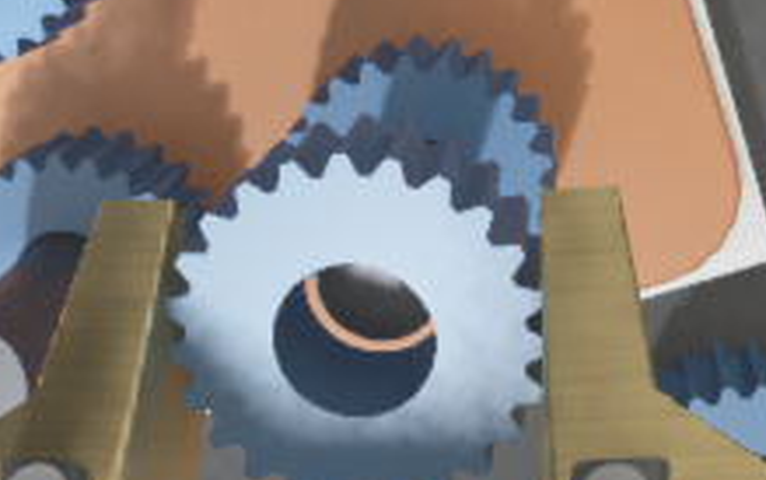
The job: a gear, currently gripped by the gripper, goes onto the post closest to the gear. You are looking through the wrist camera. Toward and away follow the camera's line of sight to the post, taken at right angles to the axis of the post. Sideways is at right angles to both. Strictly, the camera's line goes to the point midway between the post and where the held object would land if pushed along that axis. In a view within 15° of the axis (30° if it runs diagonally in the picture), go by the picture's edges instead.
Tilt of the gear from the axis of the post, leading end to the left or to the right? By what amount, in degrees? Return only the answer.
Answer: 0°
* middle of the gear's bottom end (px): [378, 282]
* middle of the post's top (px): [379, 281]
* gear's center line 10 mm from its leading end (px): [364, 316]
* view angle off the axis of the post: 19°
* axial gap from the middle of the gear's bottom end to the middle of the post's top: 1.1 mm
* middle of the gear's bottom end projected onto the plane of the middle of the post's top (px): [379, 278]
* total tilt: 0°
